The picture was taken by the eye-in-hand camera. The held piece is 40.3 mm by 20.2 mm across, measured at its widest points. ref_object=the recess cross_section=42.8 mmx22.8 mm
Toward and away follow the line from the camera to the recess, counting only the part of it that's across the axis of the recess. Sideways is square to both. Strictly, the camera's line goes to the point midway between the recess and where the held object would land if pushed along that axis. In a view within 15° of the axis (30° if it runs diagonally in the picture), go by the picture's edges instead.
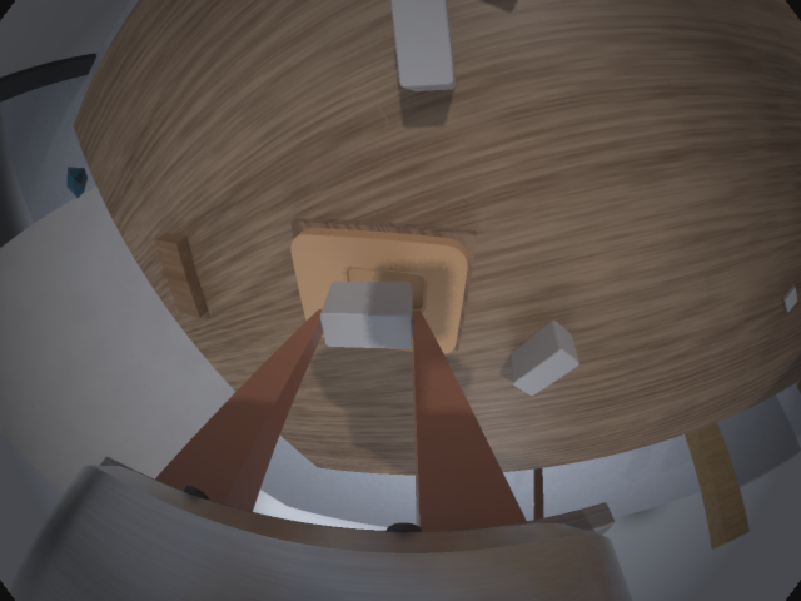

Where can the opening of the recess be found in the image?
(383, 290)
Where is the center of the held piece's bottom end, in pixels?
(372, 297)
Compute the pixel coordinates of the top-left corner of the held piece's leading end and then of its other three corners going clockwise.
(332, 281), (410, 282), (410, 313), (336, 311)
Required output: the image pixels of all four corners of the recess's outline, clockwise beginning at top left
(344, 268), (423, 277), (421, 312), (348, 302)
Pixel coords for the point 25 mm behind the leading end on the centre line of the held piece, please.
(366, 330)
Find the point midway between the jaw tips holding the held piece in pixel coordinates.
(369, 315)
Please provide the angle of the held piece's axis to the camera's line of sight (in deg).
36°
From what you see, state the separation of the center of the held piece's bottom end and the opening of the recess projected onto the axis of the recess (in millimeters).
12 mm
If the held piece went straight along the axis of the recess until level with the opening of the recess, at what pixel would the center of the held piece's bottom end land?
(377, 285)
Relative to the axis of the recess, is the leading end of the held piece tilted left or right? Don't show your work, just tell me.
Left
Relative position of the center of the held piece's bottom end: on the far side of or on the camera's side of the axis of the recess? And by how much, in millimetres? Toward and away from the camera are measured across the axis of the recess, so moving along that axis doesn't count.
Camera's side, 2 mm
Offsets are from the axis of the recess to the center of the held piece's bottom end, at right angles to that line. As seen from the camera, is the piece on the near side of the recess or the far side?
near
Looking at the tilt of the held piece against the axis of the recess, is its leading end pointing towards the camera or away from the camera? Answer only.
Away
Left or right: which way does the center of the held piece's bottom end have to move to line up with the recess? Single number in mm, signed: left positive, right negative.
-4
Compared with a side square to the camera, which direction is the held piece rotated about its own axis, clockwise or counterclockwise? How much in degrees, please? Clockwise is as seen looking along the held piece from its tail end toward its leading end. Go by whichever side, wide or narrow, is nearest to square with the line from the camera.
Counterclockwise, 11°
